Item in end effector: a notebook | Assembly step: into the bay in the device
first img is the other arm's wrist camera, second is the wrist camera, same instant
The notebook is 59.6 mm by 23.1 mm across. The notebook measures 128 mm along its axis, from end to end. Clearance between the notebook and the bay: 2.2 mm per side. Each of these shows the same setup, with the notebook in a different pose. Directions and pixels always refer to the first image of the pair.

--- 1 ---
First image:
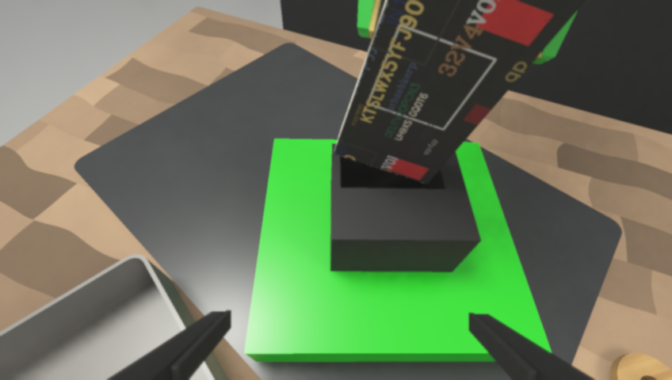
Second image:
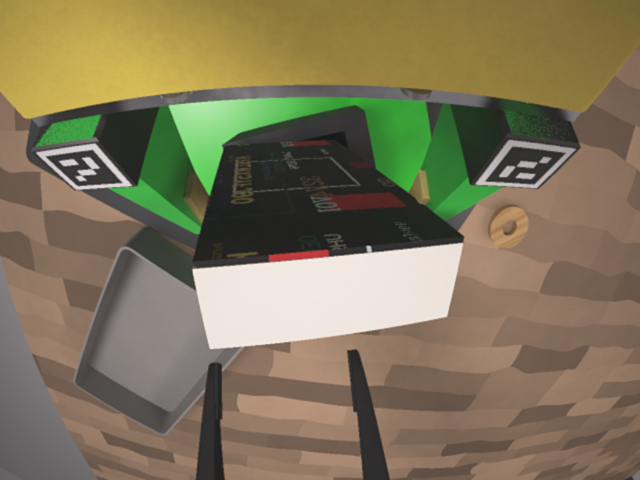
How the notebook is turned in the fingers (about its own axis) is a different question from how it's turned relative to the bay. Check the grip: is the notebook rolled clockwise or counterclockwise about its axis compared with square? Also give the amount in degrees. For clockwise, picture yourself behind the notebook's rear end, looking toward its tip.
0 degrees
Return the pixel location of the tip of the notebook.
[382, 155]
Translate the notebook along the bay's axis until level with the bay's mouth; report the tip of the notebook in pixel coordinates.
[381, 163]

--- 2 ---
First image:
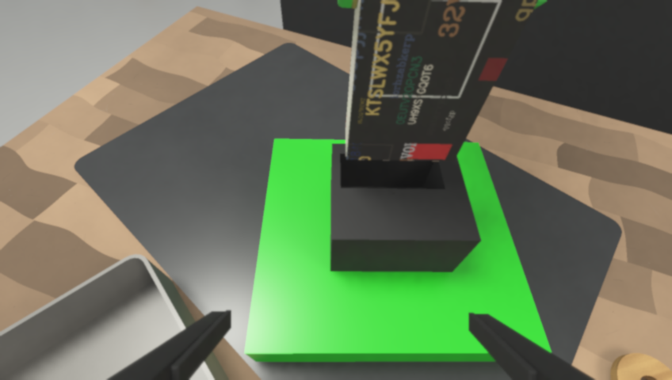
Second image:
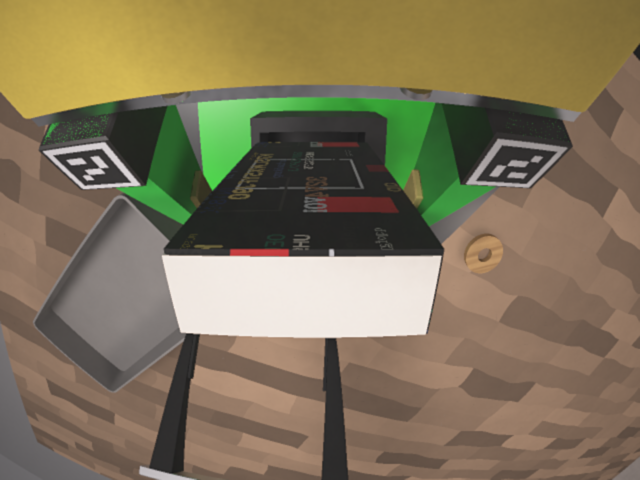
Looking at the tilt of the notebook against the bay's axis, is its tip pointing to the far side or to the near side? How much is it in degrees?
0 degrees
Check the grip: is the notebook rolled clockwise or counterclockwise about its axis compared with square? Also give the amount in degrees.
0 degrees
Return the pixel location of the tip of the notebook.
[397, 146]
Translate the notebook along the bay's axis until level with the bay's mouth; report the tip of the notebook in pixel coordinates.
[390, 170]

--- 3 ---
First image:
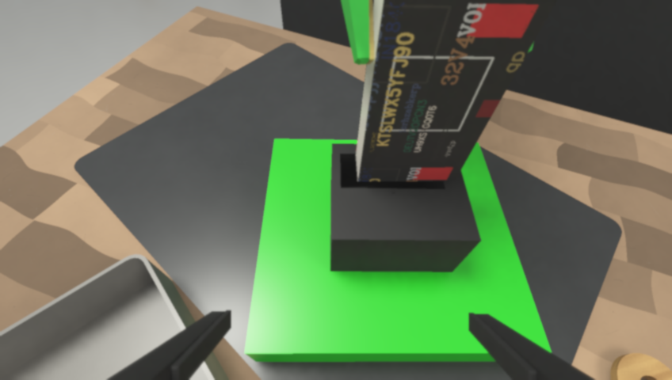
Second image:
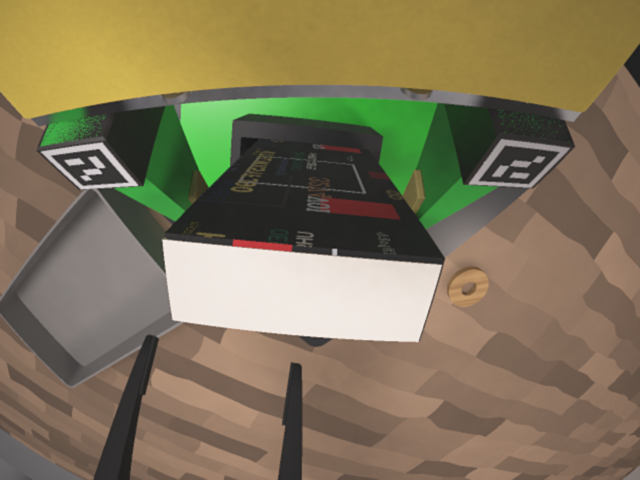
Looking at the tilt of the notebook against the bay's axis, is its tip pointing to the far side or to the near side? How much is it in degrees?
0 degrees
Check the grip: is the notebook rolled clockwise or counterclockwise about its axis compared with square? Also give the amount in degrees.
6 degrees clockwise
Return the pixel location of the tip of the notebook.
[403, 167]
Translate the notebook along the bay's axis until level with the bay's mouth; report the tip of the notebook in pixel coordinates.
[403, 168]
